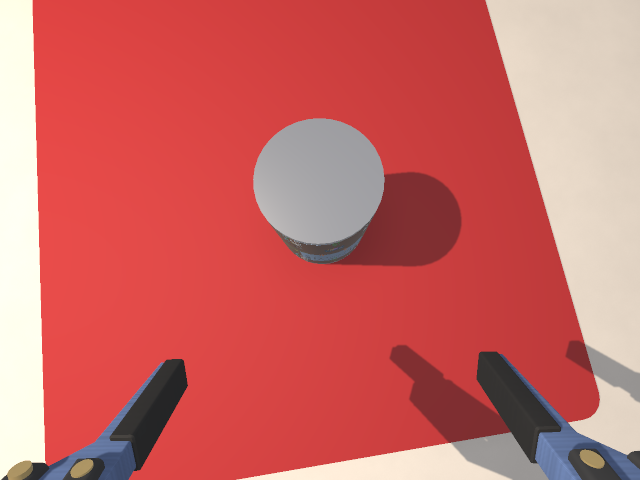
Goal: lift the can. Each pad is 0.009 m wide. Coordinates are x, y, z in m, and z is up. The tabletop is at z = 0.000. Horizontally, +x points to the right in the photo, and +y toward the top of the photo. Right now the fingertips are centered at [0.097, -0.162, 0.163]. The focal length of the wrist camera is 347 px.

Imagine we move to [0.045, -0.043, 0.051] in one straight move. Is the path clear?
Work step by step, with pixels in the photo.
Path of the gripper's tip: [330, 369] to [258, 172]
Height above the table: 0.163 m to 0.051 m
After 0.095 m, a finger hits the can at [372, 215].
Answer: No
